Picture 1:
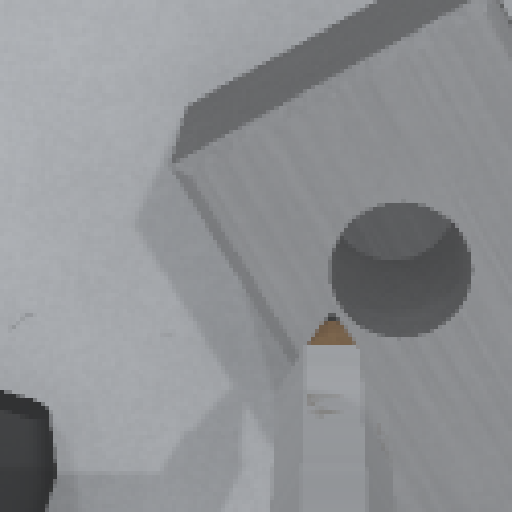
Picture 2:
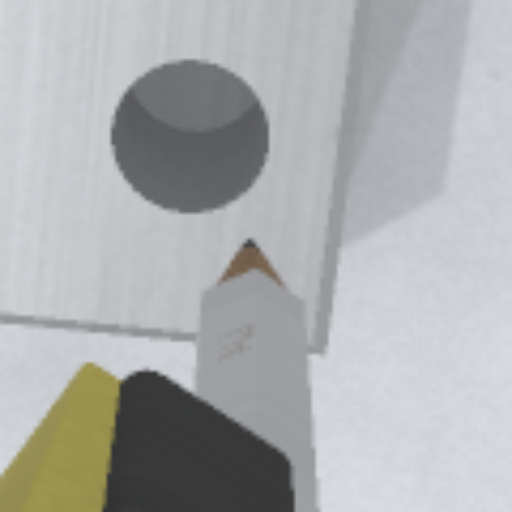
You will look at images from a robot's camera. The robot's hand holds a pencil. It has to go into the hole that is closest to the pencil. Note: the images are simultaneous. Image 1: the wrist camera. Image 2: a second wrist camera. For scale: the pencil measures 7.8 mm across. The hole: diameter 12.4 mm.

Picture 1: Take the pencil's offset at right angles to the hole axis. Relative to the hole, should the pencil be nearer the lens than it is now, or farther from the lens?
Farther

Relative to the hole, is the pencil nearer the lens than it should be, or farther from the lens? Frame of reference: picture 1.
Nearer

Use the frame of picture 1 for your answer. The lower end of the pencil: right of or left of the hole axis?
left

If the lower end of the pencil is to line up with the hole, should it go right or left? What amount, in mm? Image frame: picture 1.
right, 6.0 mm
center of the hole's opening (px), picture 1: (401, 271)
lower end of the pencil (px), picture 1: (331, 318)
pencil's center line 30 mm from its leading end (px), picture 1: (332, 457)
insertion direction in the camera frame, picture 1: [-0.04, -0.35, 0.93]
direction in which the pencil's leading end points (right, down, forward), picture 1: [-0.04, -0.35, 0.93]
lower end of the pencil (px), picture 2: (249, 244)
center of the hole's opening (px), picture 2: (190, 137)
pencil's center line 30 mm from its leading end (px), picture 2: (250, 398)
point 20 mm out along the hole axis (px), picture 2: (184, 214)
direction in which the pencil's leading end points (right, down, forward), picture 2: [-0.04, -0.35, 0.93]
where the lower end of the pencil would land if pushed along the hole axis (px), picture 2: (249, 185)
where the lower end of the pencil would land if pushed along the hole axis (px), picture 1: (331, 265)
